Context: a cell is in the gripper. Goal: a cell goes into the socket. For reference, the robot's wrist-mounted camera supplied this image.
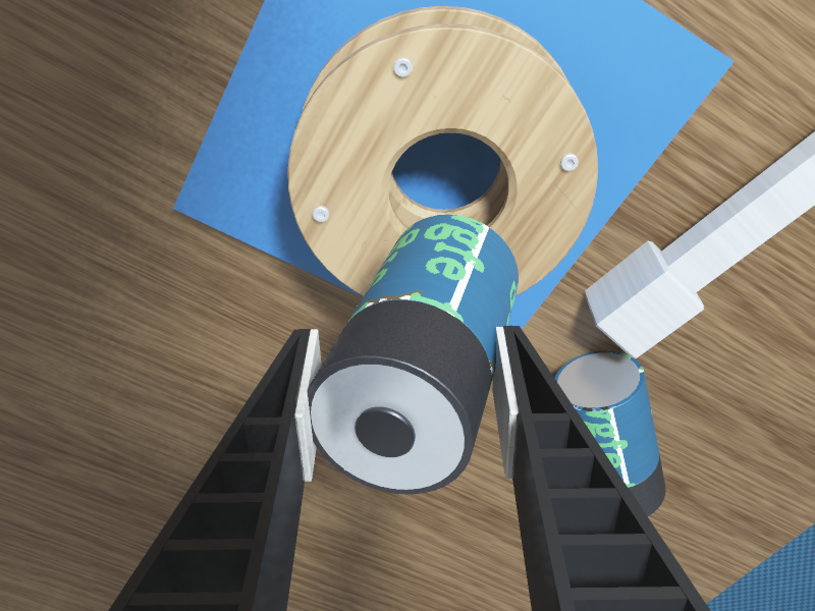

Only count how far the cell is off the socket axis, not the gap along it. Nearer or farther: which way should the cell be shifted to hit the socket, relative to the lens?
Nearer

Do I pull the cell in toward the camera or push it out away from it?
Pull it in toward the camera, 9 mm.

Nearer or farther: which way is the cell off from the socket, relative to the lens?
Farther

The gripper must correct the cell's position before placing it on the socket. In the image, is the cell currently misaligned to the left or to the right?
To the left

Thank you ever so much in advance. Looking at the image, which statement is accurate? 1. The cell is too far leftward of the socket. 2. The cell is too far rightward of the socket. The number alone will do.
1

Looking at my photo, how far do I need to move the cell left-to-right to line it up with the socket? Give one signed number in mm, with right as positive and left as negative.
+1 mm

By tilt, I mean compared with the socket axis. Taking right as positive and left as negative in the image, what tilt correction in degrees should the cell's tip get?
-14.5°

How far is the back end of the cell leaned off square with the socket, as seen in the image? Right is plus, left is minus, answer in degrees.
-14.5°

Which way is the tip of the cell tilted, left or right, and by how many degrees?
Right, 14.5 degrees

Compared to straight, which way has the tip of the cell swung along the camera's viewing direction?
Away from the camera
